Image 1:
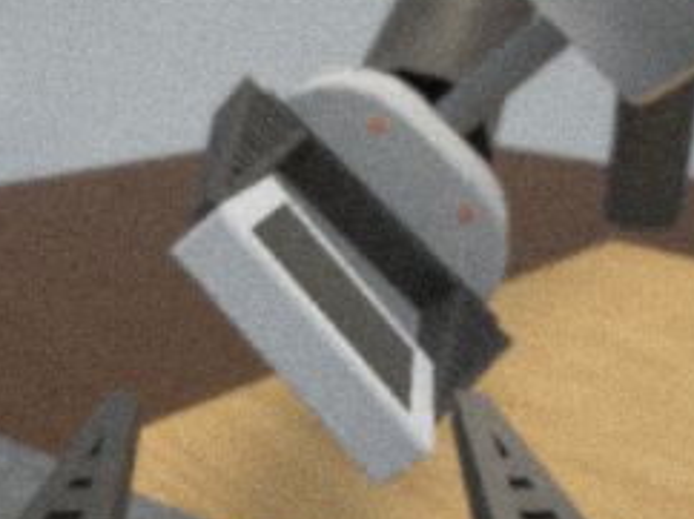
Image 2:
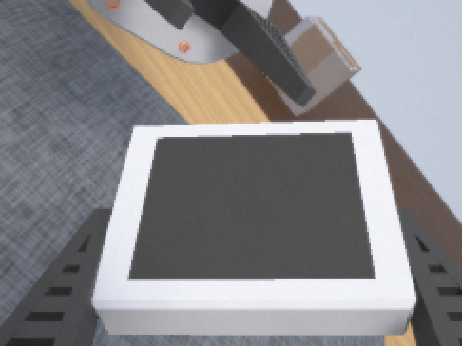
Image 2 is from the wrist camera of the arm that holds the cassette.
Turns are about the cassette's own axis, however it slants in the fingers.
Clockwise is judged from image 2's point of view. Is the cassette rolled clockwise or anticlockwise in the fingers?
Anticlockwise
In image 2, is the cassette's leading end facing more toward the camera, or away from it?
Away
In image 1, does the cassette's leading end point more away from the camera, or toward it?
Toward
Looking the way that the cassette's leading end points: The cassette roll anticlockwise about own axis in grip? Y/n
Yes
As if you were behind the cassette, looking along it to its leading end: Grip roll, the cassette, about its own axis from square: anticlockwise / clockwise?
Anticlockwise
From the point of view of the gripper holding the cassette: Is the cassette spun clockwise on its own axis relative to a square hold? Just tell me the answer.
No
